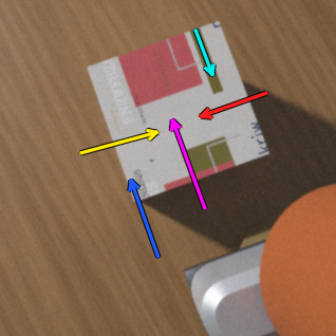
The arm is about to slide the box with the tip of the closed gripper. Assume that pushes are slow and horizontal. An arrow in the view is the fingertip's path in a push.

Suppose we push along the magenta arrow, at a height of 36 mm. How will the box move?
It slides along with almost no turn.
